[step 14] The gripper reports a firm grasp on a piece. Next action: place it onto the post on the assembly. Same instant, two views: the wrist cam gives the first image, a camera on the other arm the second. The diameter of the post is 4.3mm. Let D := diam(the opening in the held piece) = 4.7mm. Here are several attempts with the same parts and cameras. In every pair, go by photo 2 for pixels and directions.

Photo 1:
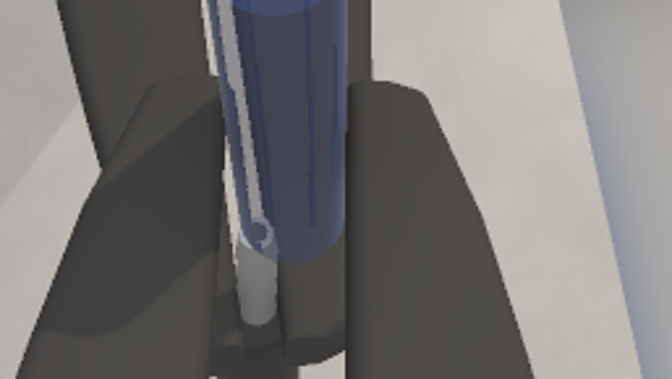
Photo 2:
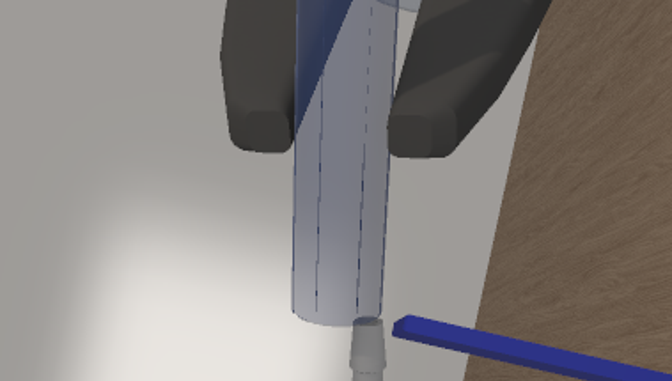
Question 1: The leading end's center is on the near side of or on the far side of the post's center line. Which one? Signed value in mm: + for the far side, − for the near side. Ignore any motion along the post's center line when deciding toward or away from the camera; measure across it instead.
-0.8
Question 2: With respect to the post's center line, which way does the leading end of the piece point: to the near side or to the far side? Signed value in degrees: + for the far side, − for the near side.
1
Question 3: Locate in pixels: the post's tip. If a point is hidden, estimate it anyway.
[368, 321]

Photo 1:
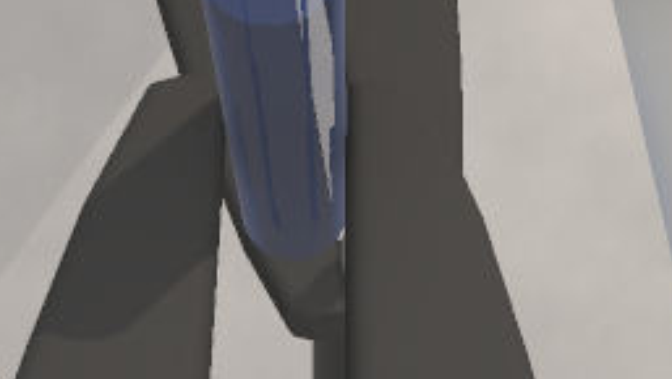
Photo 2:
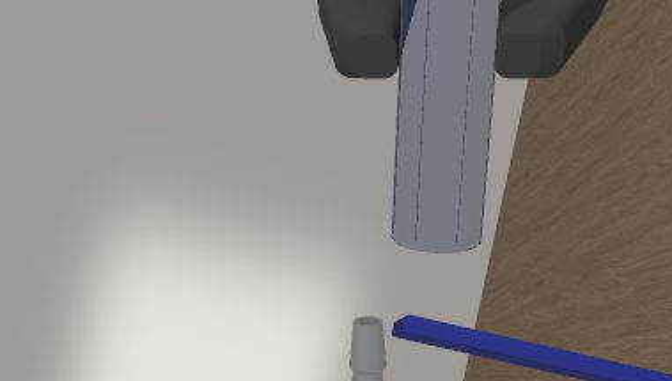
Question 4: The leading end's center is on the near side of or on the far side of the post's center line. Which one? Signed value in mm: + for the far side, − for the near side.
3.2
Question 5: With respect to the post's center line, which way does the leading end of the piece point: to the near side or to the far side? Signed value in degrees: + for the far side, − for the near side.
0
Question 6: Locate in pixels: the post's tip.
[368, 321]

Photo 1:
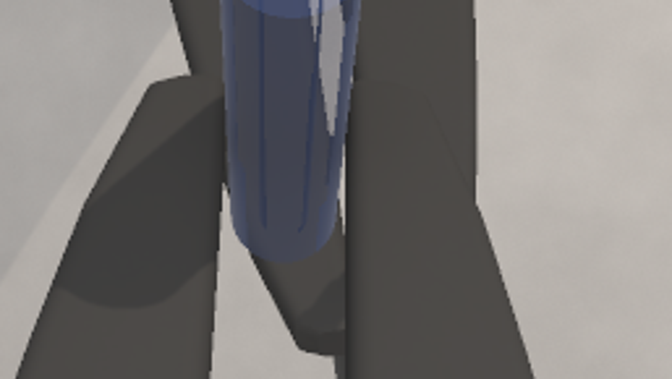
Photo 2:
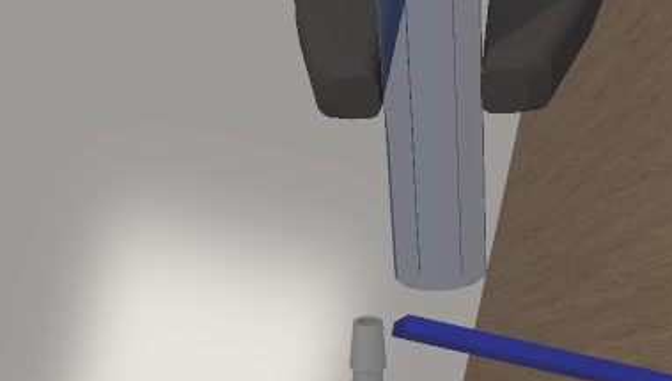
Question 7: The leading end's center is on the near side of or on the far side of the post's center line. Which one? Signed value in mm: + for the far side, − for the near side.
-0.5
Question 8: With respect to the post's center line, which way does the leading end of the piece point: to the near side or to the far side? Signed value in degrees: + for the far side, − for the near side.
4
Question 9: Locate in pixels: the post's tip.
[368, 321]

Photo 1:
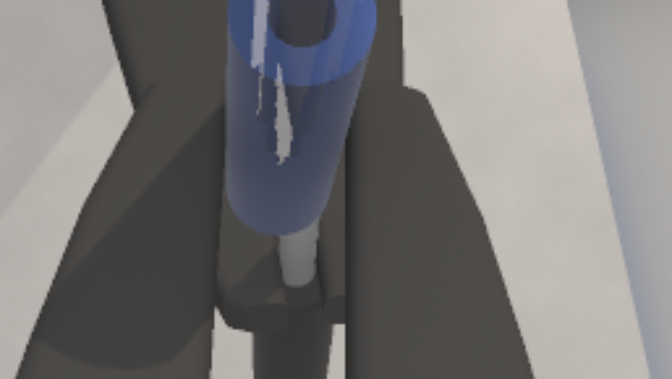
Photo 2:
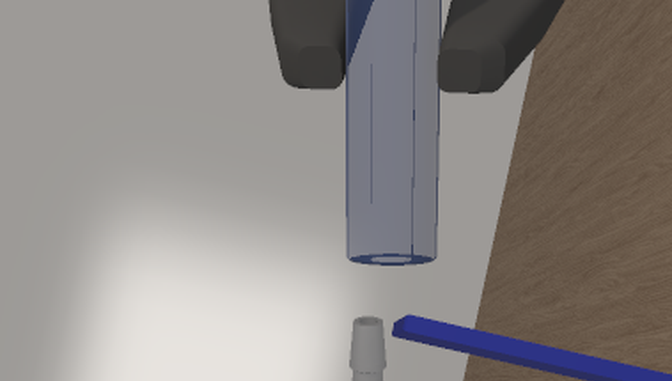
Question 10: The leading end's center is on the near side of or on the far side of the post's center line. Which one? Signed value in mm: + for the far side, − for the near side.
1.6
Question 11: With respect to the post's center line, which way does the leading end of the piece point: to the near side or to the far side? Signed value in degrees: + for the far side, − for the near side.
-9
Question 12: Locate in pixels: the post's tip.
[368, 321]
